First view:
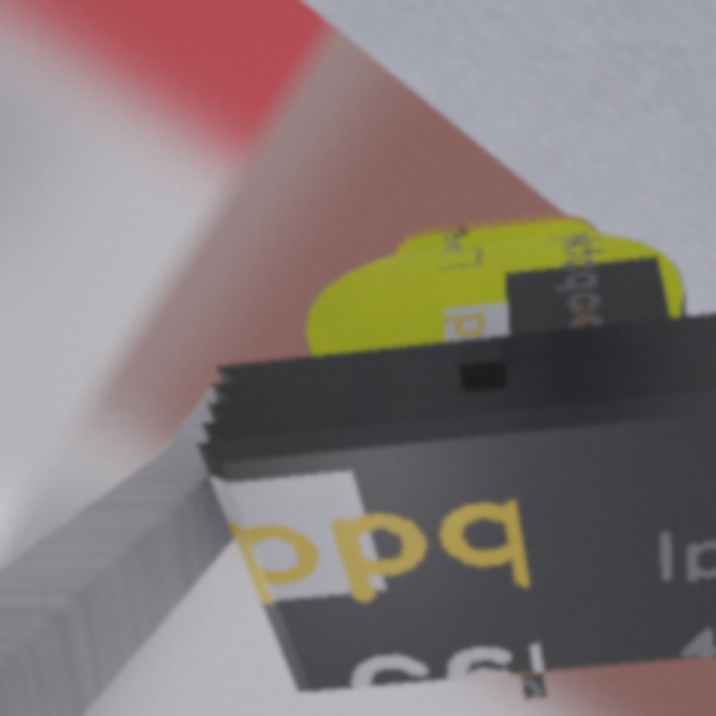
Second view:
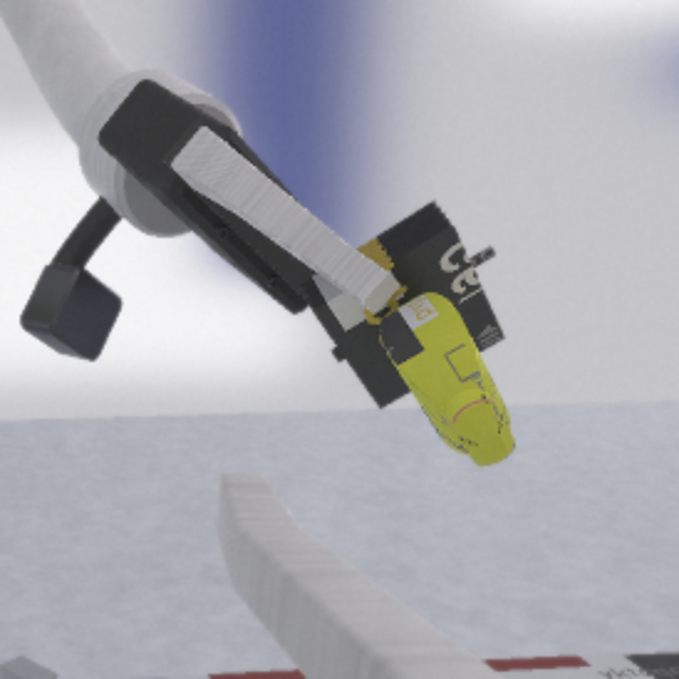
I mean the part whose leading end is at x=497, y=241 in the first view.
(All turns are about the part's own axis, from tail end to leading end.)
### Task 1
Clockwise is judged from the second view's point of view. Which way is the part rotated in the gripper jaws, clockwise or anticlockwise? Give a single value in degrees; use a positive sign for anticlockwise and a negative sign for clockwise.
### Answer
-7
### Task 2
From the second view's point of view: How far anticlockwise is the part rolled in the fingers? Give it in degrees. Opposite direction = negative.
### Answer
-7
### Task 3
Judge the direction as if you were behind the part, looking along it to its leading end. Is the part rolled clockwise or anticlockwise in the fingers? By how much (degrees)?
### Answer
Anticlockwise, 7°
